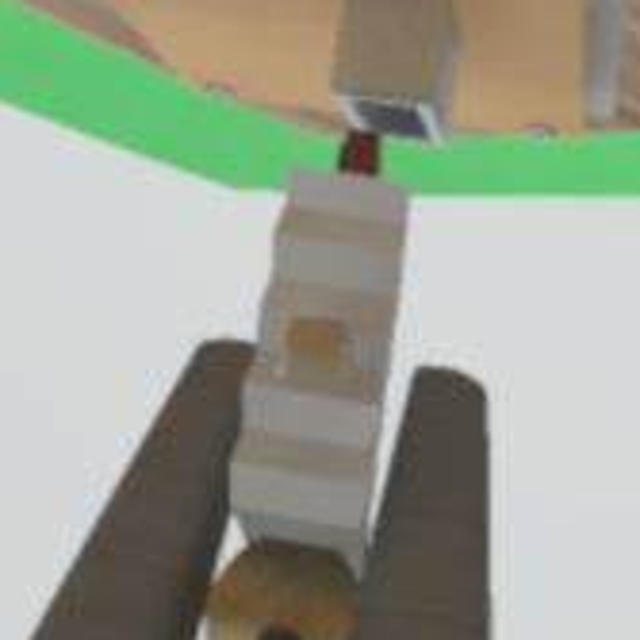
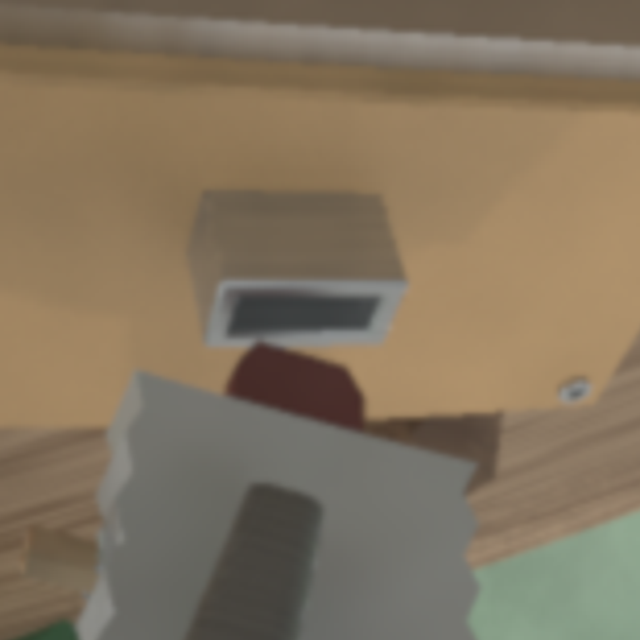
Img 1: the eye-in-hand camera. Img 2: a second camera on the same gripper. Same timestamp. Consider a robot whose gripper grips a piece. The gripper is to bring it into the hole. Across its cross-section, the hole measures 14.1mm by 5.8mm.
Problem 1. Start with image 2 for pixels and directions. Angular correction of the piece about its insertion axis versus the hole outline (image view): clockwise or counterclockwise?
counterclockwise

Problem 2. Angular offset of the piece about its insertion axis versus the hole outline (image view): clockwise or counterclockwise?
clockwise

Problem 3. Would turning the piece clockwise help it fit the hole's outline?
No.

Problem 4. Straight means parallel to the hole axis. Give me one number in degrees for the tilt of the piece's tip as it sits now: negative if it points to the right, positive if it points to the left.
-15°

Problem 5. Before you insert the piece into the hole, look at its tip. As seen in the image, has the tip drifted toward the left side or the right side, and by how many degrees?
The right side, 15 degrees

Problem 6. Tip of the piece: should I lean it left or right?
Left.

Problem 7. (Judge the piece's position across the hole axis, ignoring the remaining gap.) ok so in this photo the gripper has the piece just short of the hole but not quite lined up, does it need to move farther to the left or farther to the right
farther to the right

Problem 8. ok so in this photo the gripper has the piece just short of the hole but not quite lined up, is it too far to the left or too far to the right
too far to the left

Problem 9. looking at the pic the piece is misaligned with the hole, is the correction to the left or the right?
to the right

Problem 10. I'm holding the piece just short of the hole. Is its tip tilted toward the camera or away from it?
Away from the camera.

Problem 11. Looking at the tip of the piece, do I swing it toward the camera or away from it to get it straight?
Toward

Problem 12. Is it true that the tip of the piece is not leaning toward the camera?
Yes

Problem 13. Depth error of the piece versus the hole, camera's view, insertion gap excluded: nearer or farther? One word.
farther

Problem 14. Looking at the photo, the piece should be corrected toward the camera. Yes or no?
Yes

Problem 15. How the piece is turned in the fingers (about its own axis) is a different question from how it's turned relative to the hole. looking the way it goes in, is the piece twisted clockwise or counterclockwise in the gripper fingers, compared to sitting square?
clockwise

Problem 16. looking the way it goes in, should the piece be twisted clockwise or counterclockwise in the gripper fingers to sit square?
counterclockwise

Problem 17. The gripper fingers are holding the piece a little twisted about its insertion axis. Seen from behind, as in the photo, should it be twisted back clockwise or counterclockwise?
Counterclockwise
